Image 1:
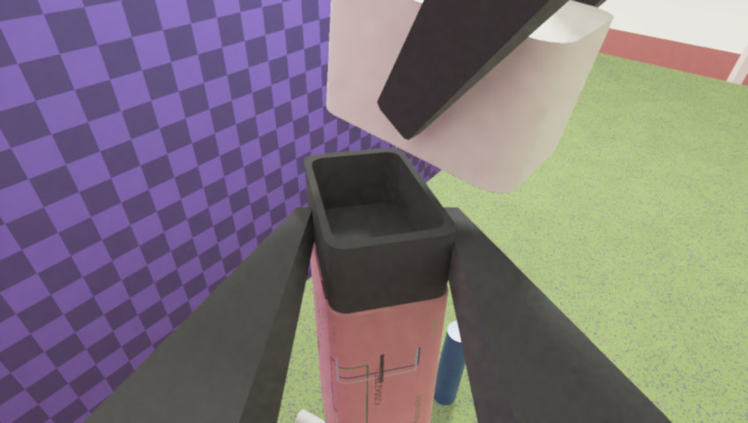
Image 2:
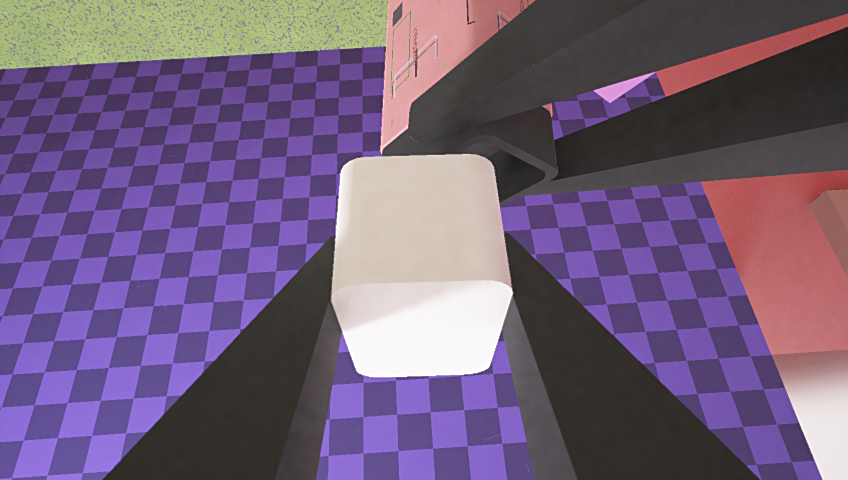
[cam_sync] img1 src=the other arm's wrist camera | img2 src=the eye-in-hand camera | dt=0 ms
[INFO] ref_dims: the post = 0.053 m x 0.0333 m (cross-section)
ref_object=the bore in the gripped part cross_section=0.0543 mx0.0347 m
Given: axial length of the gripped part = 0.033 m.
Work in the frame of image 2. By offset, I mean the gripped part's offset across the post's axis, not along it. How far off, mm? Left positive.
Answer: 13.2 mm
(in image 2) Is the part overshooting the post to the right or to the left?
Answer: left
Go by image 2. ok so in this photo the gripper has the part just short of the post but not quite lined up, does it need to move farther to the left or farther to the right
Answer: farther to the right
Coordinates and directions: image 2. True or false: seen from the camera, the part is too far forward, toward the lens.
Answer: True
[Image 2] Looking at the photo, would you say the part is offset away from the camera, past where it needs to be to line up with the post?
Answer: No
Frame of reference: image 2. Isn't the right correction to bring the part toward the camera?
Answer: No
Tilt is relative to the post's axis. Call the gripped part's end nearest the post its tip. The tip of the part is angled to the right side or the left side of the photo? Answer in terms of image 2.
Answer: It is angled to the left side.
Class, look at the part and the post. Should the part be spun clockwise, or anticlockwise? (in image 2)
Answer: clockwise
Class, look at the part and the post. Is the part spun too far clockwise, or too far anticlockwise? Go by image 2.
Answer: anticlockwise
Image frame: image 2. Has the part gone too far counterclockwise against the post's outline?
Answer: Yes
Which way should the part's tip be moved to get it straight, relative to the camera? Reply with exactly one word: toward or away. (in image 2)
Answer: toward
